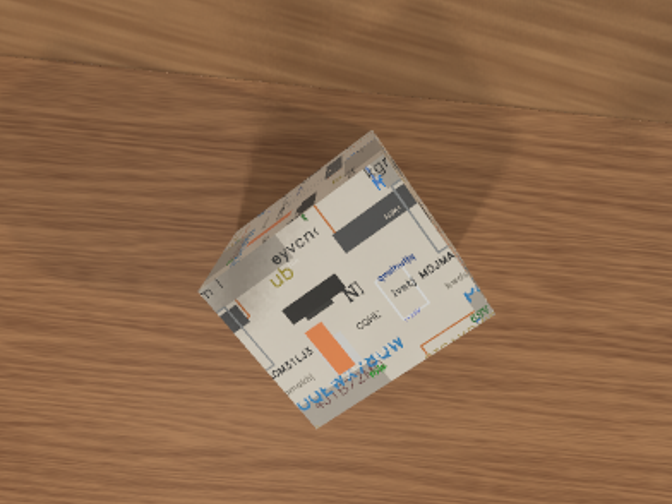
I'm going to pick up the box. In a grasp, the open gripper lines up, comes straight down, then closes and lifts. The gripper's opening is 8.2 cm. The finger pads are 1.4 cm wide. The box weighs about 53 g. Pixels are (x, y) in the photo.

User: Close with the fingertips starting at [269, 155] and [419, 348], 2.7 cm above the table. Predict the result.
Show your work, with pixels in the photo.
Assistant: Way in: clear.
The fingers overlap it by 3.8 cm from their tips.
Width at the pads: 5.2 cm
Once gripped, the pads press on it head-on.
Weight: about 53 g
Center of mass: [346, 267], 0.3 cm horizontally from the middle of where it's gripped
The pads can hold that.
Answer: It's held firmly, and lifts cleanly.
